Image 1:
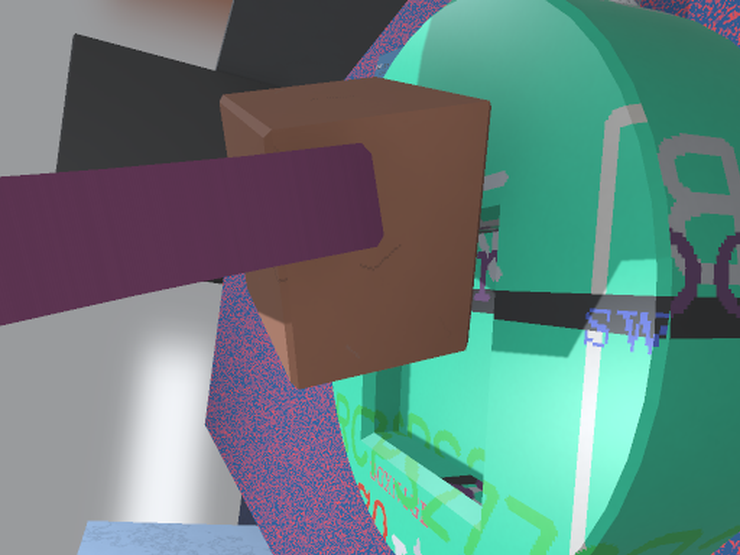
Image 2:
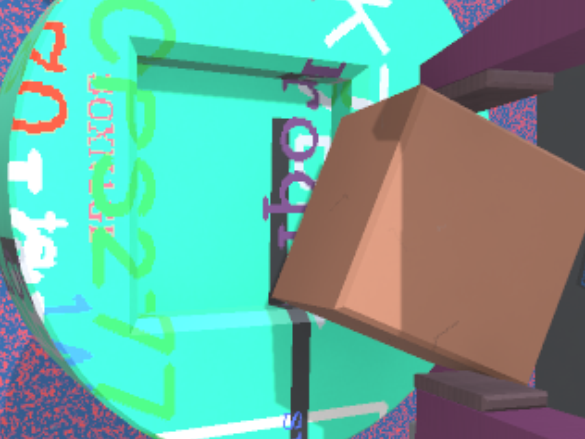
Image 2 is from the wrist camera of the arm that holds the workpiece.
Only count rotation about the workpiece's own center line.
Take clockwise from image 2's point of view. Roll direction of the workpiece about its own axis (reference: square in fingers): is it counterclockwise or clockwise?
clockwise
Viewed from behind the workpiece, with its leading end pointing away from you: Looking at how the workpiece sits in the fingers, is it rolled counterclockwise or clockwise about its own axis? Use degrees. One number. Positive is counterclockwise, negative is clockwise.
-23
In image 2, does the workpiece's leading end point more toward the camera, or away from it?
away
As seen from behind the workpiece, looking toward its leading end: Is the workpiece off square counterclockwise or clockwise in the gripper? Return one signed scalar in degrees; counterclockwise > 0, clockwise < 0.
-23
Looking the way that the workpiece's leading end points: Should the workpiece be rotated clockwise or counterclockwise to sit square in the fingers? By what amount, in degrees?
counterclockwise, 23 degrees
